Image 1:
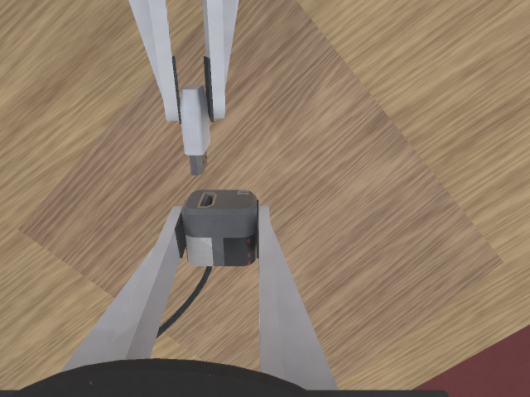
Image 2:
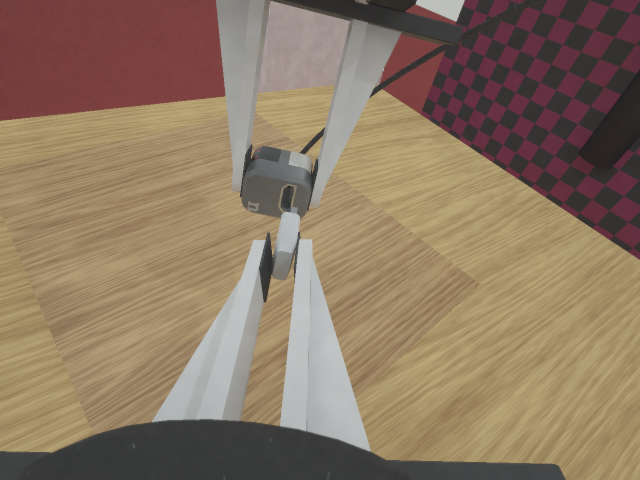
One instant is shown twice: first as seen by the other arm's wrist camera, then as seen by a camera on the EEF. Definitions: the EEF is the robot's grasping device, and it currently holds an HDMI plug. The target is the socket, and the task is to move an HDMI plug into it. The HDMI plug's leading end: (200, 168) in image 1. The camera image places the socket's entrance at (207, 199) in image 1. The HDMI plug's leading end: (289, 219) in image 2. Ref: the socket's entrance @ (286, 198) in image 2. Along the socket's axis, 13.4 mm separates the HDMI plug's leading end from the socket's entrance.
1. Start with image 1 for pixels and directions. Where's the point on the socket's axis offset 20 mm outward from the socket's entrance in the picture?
(204, 154)
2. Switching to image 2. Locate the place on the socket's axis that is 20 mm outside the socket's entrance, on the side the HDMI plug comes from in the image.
(282, 223)
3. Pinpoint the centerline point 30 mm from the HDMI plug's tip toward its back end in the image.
(282, 261)
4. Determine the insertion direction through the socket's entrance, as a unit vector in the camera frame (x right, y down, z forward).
[0.04, -0.62, 0.79]
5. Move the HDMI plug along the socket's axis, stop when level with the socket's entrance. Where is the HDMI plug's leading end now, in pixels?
(291, 203)
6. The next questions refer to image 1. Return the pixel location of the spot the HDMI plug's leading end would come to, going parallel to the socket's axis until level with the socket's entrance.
(202, 197)
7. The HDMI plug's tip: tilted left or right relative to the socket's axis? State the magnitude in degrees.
0°
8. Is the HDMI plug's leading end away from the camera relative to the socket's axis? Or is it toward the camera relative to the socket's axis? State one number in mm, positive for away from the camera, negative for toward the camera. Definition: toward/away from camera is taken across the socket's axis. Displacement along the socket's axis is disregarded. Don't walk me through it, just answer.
2.5
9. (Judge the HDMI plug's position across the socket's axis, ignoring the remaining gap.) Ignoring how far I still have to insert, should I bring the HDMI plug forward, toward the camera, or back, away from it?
I should bring it forward.
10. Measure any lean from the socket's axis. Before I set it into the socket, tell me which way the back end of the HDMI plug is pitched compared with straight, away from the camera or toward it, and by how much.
Toward the camera by 4°
